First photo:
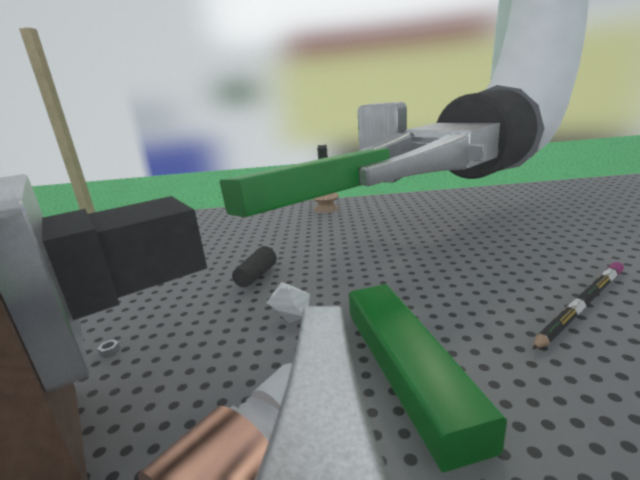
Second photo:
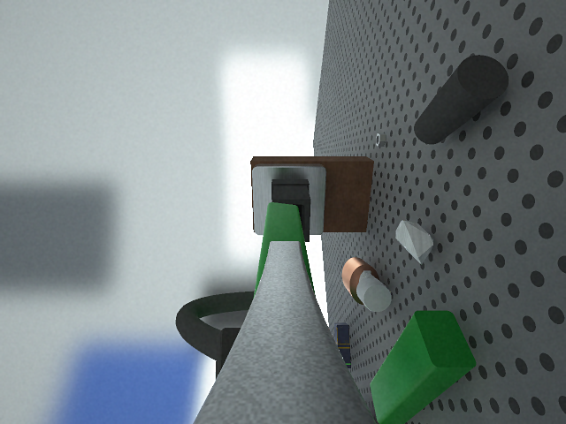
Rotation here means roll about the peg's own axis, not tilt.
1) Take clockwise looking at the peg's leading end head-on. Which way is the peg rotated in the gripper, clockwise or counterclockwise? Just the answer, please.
counterclockwise
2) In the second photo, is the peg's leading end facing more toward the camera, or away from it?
away
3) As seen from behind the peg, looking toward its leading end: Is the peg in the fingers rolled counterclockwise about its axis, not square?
no
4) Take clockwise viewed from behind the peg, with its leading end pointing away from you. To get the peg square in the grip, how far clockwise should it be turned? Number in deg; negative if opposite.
-7.3
